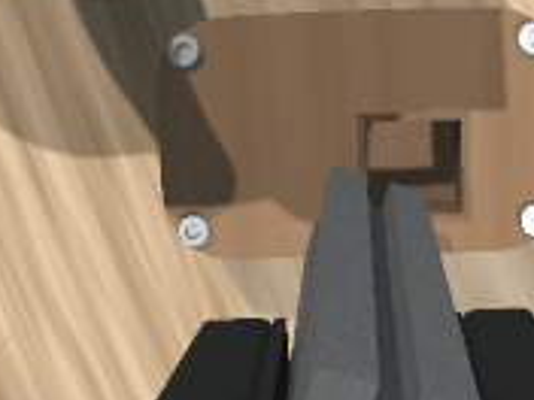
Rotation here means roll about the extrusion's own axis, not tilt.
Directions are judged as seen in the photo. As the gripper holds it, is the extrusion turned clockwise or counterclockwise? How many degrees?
Clockwise, 20°

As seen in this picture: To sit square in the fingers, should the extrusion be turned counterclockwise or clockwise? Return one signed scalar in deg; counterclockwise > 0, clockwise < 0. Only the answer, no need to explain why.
20

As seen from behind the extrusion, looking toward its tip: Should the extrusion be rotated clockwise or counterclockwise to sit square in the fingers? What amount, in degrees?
Counterclockwise, 20°
